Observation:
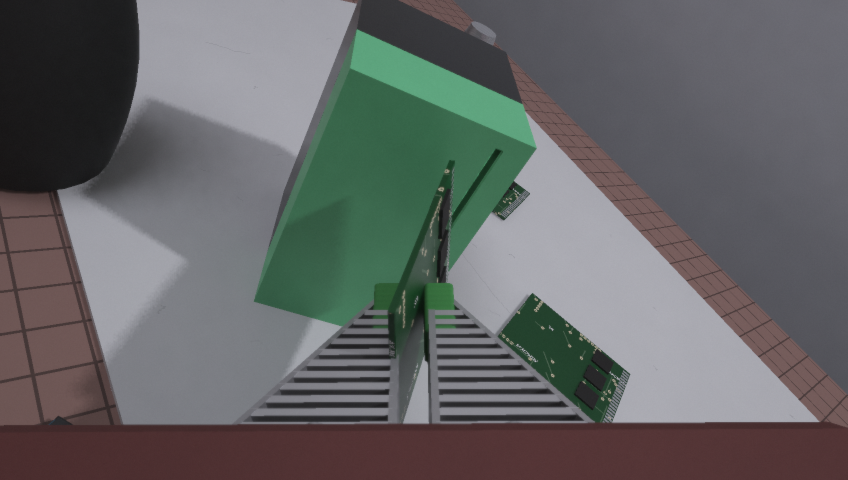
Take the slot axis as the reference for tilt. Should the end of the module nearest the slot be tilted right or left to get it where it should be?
left
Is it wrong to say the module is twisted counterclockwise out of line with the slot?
No
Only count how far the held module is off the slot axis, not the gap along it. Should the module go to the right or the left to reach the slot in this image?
The right
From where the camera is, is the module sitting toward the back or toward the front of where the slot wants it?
front
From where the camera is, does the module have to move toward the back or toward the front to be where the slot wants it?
back
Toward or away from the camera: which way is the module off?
Toward the camera
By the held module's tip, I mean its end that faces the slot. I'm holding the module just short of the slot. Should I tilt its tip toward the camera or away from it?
Toward the camera.
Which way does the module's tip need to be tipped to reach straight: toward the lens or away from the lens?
Toward the lens, by 4.7°.
